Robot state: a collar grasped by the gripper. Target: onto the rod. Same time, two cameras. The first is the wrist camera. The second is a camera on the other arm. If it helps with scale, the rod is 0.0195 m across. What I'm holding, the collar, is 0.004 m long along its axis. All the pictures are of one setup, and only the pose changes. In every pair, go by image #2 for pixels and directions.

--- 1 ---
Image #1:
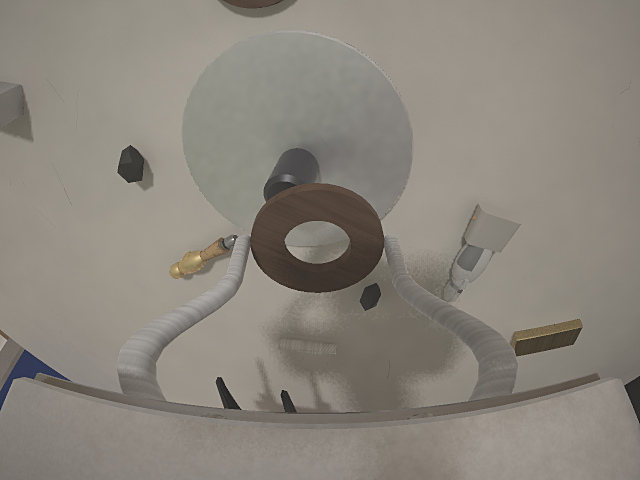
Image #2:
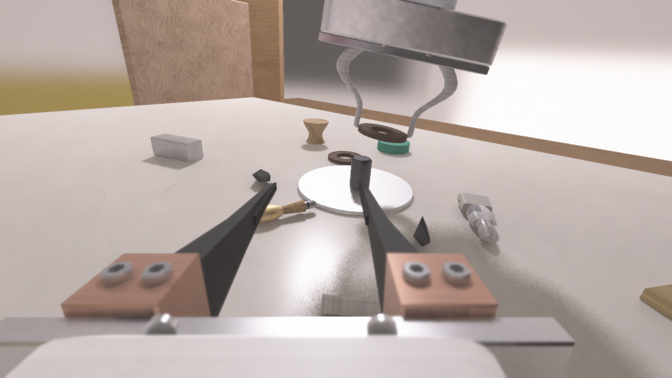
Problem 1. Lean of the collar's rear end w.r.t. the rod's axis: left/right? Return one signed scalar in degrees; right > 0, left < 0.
7.4
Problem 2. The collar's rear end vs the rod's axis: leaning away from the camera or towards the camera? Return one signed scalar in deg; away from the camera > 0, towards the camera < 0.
0.0
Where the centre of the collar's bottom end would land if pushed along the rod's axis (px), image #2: (379, 159)

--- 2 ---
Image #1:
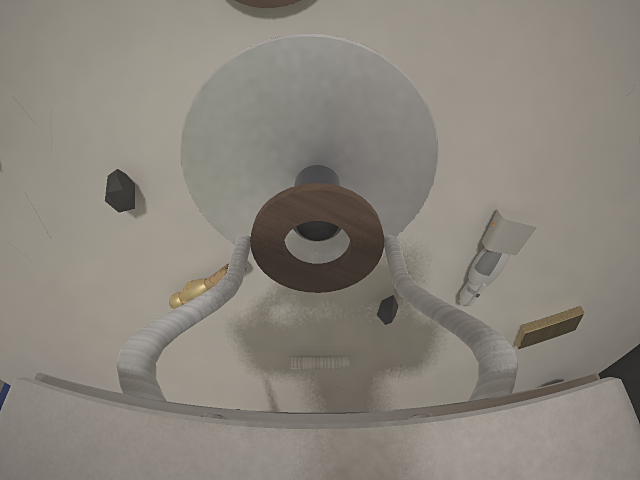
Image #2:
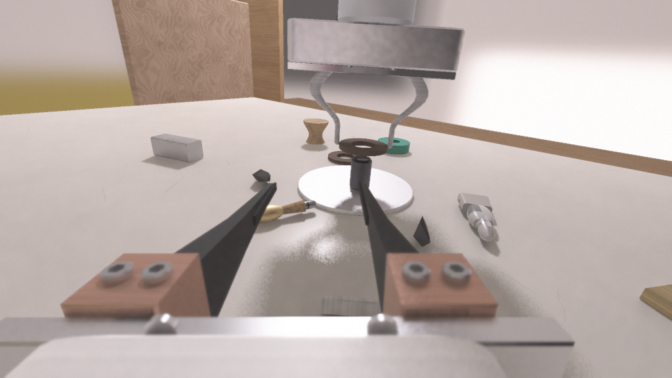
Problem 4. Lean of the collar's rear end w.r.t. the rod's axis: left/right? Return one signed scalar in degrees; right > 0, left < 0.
0.0
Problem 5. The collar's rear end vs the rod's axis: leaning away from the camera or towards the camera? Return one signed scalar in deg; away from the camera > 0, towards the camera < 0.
0.0
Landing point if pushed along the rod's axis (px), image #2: (362, 157)
